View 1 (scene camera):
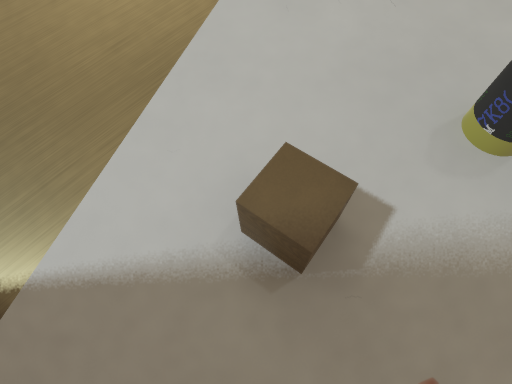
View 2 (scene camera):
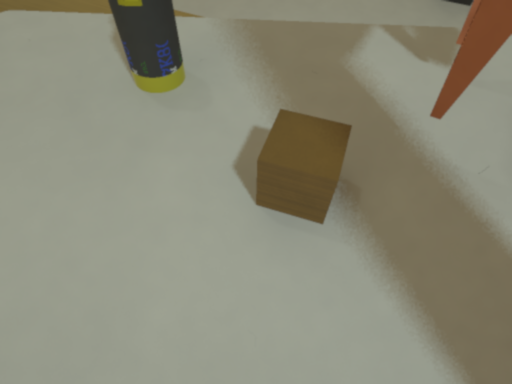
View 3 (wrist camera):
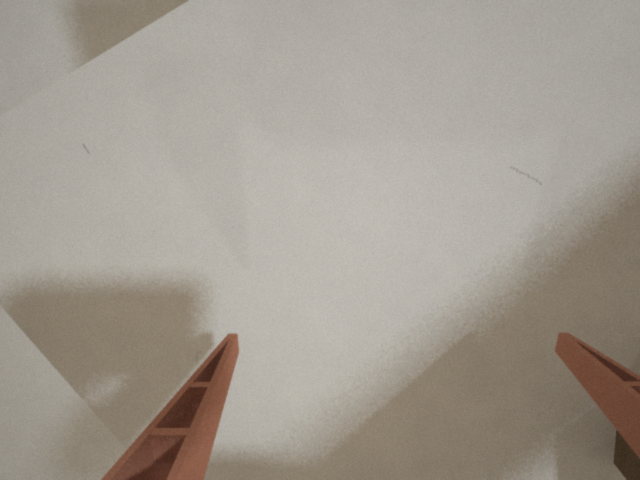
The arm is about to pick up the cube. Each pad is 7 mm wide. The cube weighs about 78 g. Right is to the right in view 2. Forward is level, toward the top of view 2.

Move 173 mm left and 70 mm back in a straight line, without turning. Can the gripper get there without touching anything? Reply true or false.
false
